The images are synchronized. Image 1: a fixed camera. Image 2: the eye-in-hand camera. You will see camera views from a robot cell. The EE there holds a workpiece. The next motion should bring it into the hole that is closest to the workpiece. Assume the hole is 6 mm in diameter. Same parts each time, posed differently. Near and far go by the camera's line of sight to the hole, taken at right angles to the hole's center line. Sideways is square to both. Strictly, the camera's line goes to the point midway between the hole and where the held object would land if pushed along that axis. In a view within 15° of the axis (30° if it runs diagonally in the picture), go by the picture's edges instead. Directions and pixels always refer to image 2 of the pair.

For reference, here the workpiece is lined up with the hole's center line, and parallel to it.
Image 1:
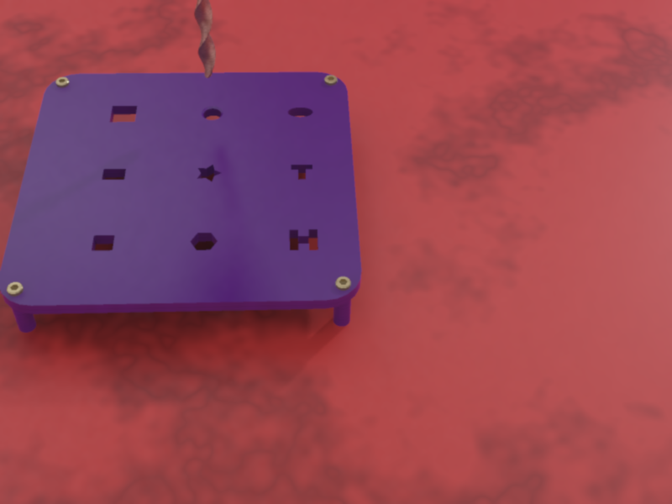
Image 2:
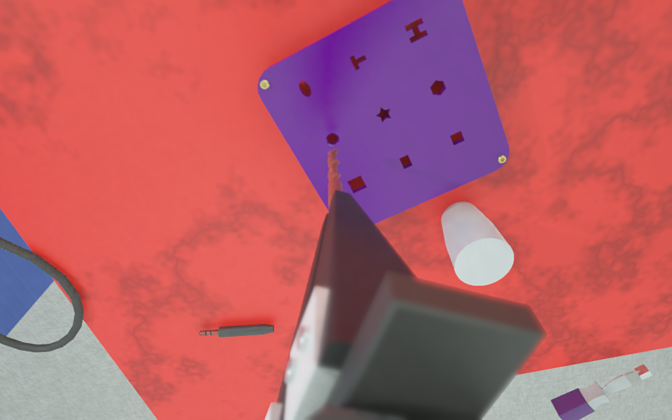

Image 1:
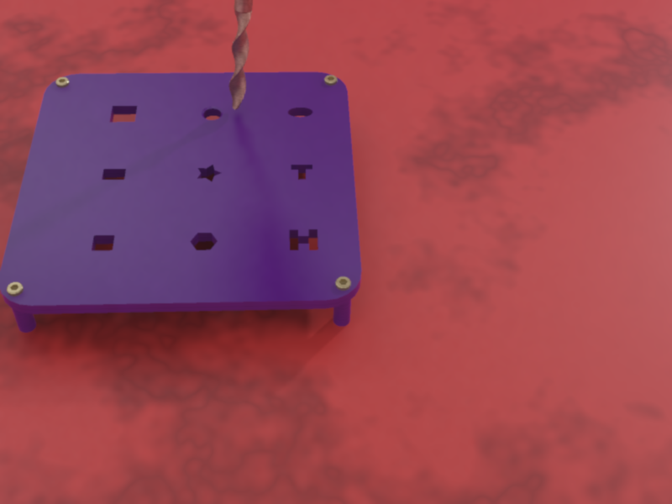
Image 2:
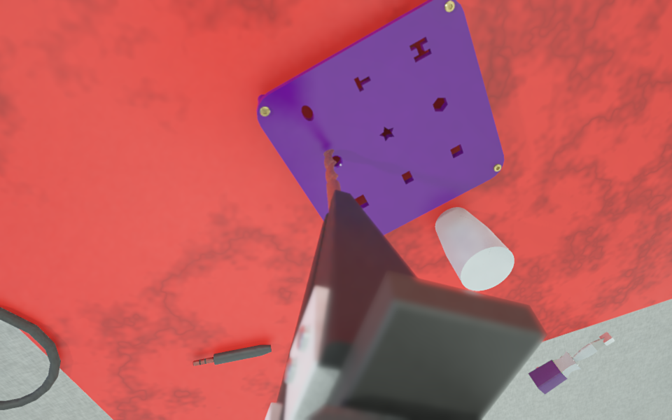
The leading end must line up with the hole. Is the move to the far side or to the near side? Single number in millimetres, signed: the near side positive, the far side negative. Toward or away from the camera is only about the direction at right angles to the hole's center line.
-7.9
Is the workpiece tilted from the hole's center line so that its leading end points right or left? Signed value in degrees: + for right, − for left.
6
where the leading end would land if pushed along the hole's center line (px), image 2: [327, 149]
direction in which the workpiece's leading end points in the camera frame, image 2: [-0.07, -0.49, 0.87]
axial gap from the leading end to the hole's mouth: 3.0 mm

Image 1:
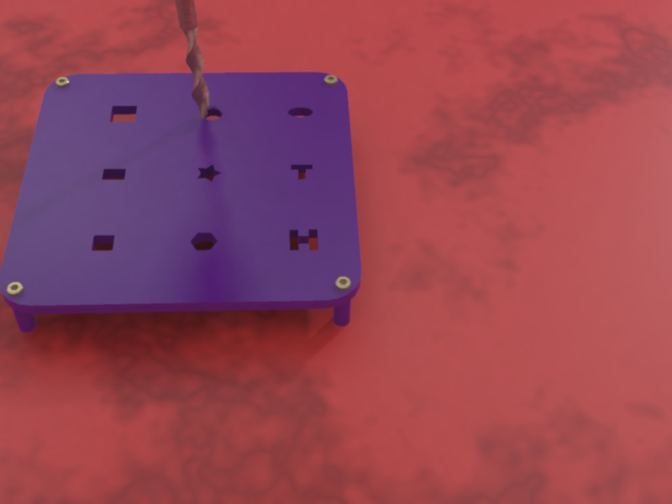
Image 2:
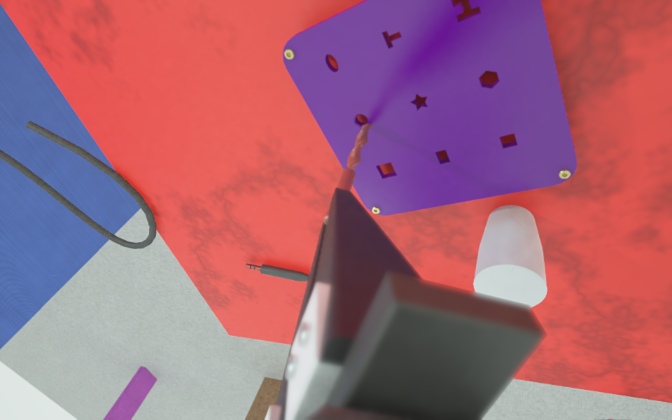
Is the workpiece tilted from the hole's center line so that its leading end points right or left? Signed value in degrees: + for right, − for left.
-3
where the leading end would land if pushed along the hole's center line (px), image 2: [368, 124]
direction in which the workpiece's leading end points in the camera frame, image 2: [0.25, -0.67, 0.70]
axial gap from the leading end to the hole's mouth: 2.1 mm

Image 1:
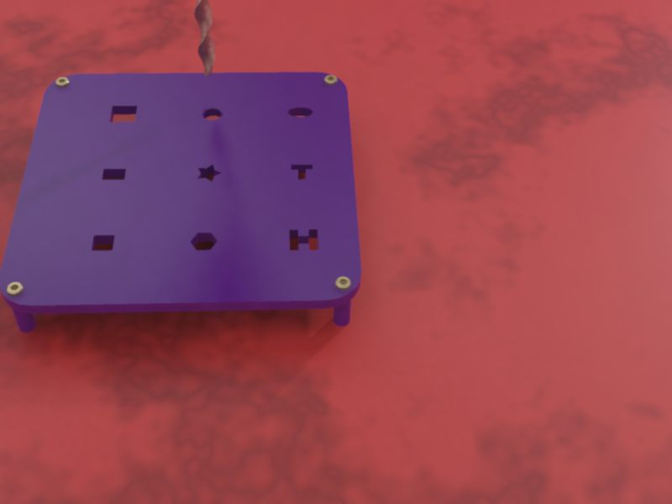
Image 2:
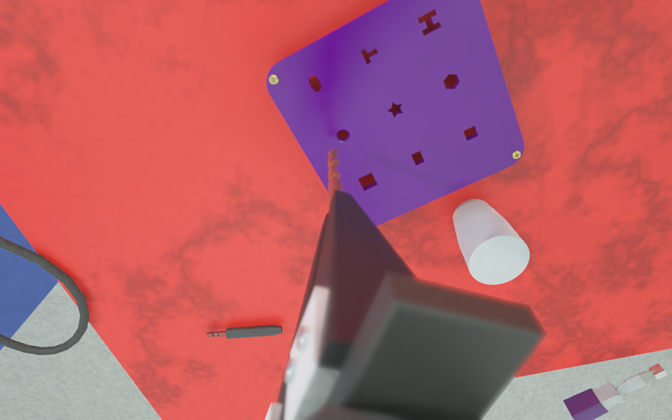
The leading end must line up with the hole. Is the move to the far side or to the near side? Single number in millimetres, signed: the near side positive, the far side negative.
3.0
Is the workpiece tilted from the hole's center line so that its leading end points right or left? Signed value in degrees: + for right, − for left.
0
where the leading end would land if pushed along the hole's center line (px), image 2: [332, 142]
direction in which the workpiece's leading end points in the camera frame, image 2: [-0.04, -0.49, 0.87]
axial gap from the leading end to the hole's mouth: 12.4 mm

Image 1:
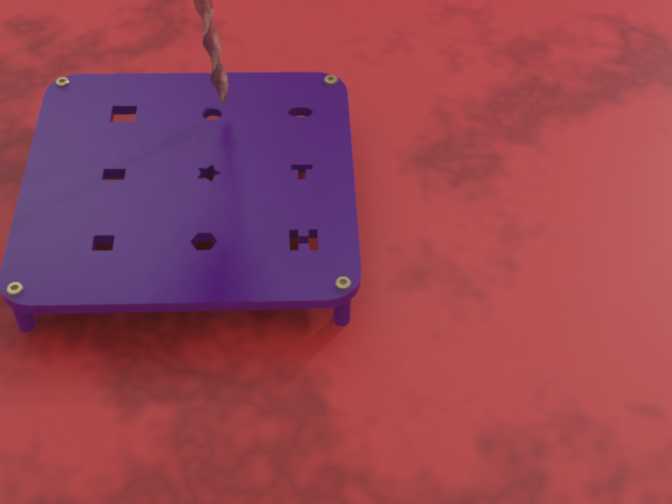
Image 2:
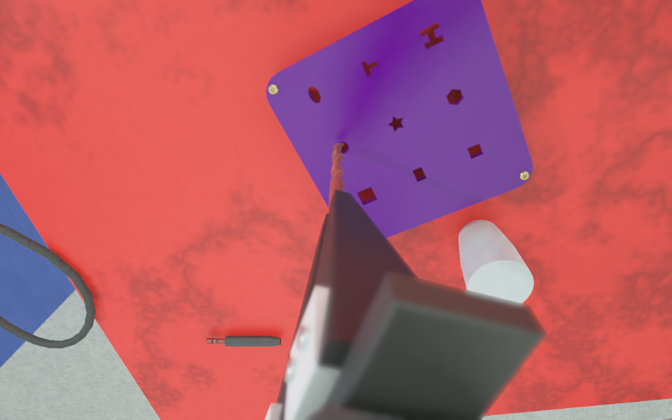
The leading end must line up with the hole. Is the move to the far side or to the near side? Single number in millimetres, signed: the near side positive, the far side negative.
-3.4
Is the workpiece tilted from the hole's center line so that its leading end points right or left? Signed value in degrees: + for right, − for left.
-4
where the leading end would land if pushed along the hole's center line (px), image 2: [339, 141]
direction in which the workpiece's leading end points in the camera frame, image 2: [0.01, -0.54, 0.84]
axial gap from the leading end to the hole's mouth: 6.5 mm
